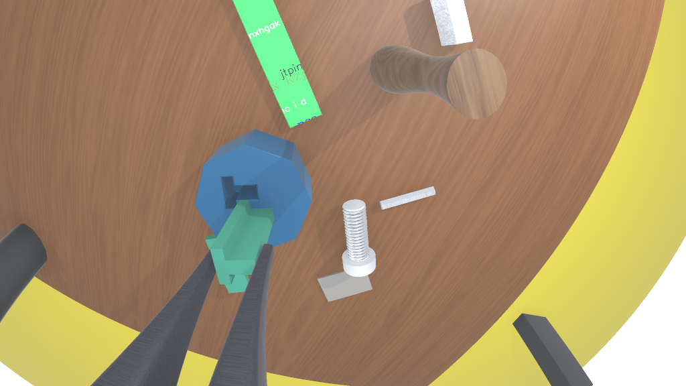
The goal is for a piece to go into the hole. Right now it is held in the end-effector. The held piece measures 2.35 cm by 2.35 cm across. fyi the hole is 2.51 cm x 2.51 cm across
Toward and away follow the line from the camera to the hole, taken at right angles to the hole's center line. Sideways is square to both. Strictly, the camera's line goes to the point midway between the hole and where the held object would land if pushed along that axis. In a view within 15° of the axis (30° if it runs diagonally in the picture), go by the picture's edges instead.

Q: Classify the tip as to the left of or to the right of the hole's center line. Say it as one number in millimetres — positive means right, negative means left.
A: 17
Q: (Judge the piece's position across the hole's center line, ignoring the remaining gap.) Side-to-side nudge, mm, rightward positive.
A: -17 mm
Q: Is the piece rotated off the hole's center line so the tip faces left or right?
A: right
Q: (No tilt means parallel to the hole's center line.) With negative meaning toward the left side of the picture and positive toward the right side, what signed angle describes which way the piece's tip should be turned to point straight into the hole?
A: -4.1°
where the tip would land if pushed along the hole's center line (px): (258, 212)
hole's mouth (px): (239, 193)
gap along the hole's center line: 3 mm
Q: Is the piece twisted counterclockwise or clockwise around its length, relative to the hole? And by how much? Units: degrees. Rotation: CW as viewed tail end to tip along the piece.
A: 1.4° counterclockwise
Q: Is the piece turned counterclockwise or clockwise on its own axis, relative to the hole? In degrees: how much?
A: 1.4° counterclockwise
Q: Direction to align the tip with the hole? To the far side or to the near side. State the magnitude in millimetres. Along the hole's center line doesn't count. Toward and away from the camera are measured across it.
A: 9 mm to the near side
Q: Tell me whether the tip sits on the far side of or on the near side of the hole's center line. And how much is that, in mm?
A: 9 mm to the far side
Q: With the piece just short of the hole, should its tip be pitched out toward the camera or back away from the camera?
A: Out toward the camera
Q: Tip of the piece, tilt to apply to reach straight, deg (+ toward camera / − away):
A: 2.1°
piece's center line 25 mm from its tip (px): (250, 231)
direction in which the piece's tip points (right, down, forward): [-0.07, -0.37, 0.93]
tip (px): (257, 214)
